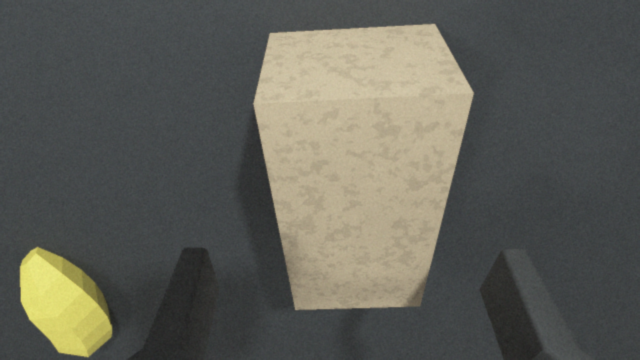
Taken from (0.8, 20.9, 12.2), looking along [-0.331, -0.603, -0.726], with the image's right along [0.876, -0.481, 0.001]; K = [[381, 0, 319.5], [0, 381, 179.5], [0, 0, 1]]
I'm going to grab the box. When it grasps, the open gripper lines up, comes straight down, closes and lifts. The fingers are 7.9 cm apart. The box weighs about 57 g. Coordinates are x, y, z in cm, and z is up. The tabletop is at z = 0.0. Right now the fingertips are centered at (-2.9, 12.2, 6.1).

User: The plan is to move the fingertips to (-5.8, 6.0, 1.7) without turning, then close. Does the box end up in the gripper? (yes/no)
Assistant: no

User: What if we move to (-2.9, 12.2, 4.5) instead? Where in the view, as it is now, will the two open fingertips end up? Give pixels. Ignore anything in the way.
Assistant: (224, 226) and (472, 227)

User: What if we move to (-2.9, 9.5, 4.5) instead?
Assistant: (270, 268) and (490, 269)

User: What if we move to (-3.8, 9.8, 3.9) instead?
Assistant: (247, 255) and (459, 256)

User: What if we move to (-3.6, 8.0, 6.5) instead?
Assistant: (274, 343) and (499, 343)

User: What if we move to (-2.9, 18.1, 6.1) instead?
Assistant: (11, 117) and (423, 119)

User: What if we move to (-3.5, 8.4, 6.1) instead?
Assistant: (272, 327) and (497, 328)

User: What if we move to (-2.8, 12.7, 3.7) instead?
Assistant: (221, 199) and (465, 200)
